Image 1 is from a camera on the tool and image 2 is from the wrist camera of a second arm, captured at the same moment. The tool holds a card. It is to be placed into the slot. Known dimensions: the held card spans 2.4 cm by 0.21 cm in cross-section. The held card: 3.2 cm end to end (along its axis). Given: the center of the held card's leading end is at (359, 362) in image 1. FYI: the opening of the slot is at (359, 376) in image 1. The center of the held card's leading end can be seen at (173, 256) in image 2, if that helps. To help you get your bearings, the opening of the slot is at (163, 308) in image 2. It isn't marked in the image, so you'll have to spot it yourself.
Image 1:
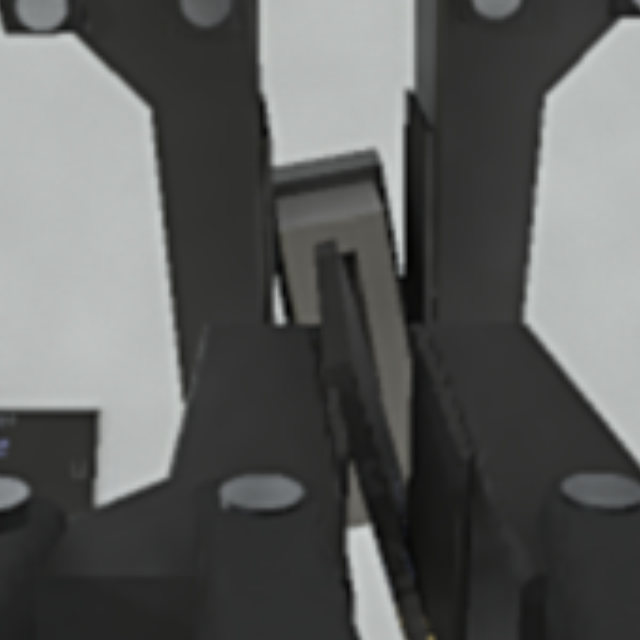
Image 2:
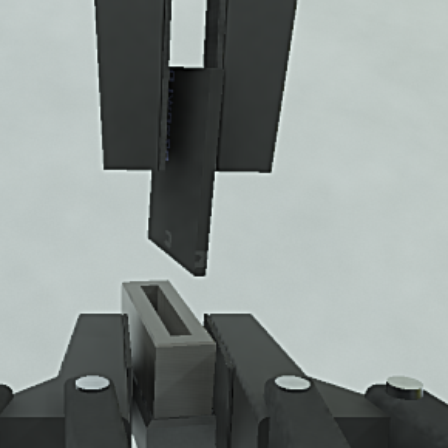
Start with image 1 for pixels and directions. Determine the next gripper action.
Roll the card 6° clockwise, as seen from its rear end. Move the card 5.6 mm farther from the camera. Then push it straight in.
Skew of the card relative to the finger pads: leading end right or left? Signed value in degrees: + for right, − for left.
2
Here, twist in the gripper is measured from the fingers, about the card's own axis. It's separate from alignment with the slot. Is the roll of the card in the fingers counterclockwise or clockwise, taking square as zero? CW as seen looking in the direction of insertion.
Counterclockwise
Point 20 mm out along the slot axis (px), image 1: (377, 451)
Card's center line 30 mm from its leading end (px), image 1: (379, 502)
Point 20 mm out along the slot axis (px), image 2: (168, 204)
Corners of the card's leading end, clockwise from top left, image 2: (147, 239), (157, 238), (205, 276), (193, 276)
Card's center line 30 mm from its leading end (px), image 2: (186, 79)
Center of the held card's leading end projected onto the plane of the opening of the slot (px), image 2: (171, 319)
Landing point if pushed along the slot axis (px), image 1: (349, 323)
